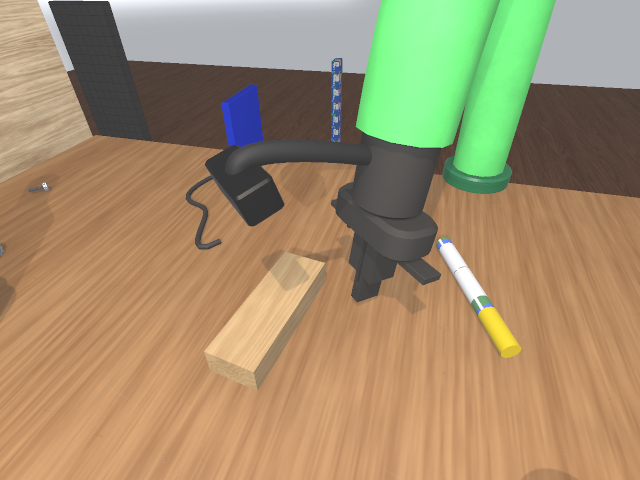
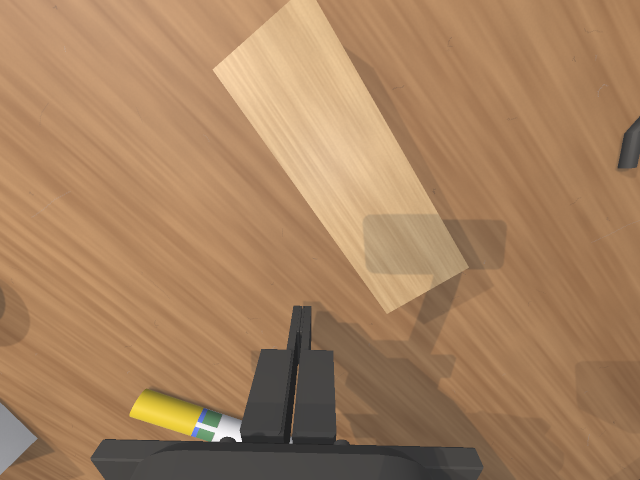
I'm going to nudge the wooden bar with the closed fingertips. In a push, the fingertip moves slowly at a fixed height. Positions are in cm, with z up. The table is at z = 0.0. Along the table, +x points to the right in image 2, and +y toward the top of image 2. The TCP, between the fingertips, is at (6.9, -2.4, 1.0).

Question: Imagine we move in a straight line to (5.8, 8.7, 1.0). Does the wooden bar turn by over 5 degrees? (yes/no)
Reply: yes
